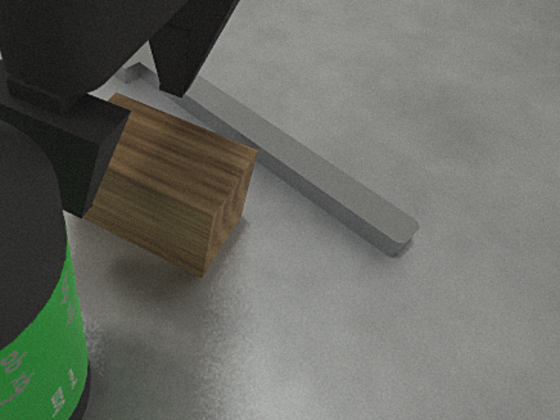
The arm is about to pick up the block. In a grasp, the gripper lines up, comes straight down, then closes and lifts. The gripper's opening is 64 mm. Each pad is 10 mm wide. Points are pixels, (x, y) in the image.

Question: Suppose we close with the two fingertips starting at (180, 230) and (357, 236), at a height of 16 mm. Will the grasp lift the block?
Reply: No.
